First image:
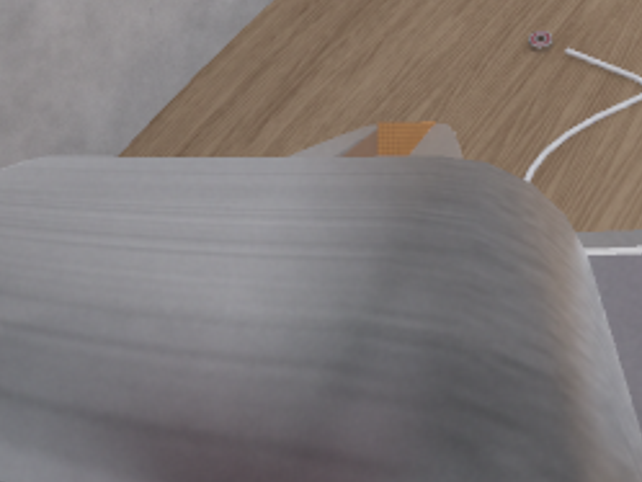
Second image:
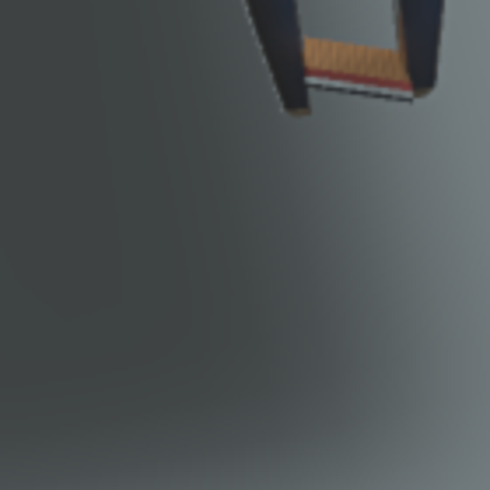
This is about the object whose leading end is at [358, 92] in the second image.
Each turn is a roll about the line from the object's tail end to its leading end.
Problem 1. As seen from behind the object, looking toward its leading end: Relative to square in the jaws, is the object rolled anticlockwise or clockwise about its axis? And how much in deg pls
anticlockwise, 18°
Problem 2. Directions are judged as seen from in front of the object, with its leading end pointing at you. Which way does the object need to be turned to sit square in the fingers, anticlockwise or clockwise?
anticlockwise
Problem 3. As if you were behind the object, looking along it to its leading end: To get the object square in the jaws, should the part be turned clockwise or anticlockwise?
clockwise
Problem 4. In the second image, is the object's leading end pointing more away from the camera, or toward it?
toward
